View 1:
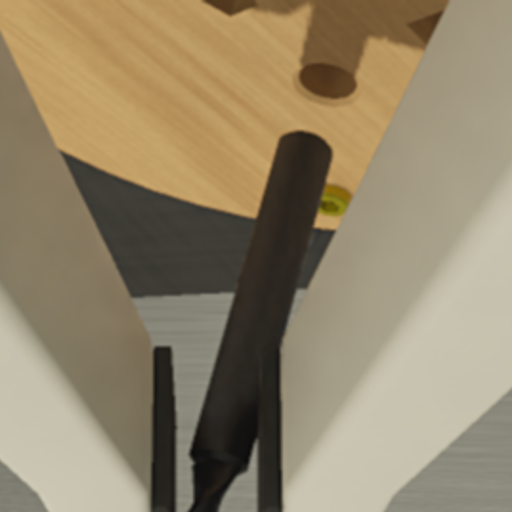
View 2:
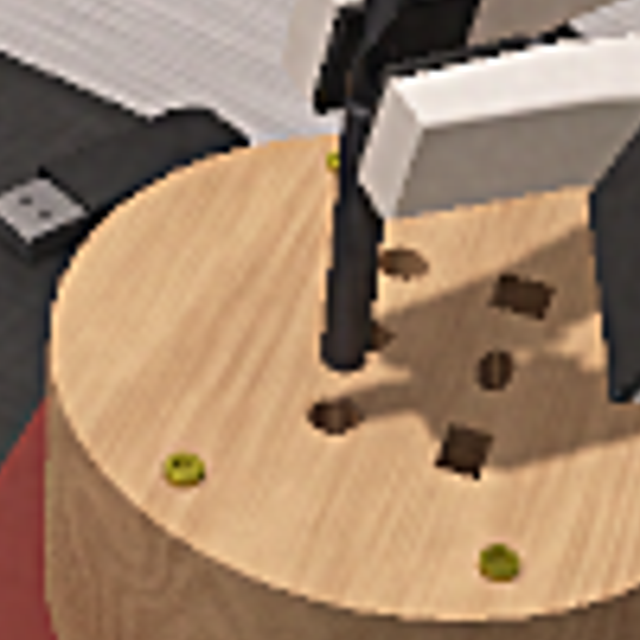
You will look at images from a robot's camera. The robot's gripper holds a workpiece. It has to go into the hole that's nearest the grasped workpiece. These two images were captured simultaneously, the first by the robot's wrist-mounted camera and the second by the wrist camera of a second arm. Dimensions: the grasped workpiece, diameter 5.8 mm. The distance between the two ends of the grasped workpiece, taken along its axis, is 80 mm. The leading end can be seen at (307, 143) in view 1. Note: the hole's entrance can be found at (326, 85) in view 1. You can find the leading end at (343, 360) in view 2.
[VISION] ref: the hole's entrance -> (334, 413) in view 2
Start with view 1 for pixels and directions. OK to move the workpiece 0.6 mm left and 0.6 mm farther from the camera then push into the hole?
Not yet. That move goes the wrong way. Swing the workpiece's back end 2° right, pivoting on its leading end. Move the workpiece 0.6 mm right and 0.6 mm farther from the camera. Then guide it straight in.
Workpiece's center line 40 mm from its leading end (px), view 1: (206, 504)
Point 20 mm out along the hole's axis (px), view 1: (287, 253)
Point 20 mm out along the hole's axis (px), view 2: (352, 283)
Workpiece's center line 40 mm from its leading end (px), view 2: (373, 68)
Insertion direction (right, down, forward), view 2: [0.01, 0.76, 0.65]
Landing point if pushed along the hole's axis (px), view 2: (336, 409)
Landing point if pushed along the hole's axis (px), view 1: (321, 80)
